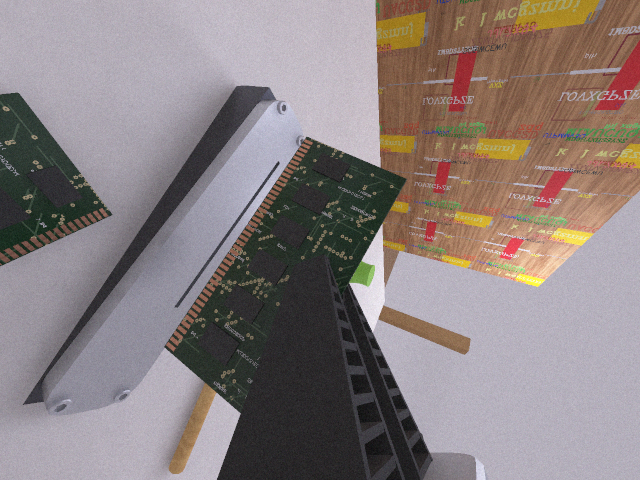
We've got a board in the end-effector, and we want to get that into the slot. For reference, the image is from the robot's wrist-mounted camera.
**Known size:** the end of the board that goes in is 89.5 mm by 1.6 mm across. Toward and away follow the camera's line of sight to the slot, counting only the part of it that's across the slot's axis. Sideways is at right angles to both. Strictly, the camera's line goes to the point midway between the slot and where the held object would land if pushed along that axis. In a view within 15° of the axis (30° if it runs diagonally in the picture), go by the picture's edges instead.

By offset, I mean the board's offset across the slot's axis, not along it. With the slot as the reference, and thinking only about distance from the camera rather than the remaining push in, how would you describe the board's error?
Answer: Closer to the camera than the target

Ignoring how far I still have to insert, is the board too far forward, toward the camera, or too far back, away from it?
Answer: It's too far forward.

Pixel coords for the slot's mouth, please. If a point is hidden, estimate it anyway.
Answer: (231,229)

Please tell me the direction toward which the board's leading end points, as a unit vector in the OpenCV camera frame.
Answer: [-0.85, -0.47, 0.25]

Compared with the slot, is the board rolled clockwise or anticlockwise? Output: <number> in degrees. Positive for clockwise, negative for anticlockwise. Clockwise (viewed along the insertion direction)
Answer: -1

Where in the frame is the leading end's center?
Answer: (242,232)

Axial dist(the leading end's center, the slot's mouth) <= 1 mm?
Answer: no

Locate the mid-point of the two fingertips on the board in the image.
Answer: (319,267)

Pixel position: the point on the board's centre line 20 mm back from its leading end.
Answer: (287,259)

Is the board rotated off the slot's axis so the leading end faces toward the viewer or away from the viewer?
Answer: toward

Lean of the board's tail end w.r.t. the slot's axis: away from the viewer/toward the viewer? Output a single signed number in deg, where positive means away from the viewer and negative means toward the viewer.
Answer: 15

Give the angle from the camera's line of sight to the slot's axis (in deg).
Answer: 41°

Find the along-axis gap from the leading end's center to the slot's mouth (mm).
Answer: 31.8 mm

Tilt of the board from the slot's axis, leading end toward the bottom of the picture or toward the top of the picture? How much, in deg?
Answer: 0°

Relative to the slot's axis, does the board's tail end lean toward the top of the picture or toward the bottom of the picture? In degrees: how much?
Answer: 0°

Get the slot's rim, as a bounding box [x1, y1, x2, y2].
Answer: [176, 163, 278, 304]

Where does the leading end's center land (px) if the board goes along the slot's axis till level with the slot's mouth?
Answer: (196,205)
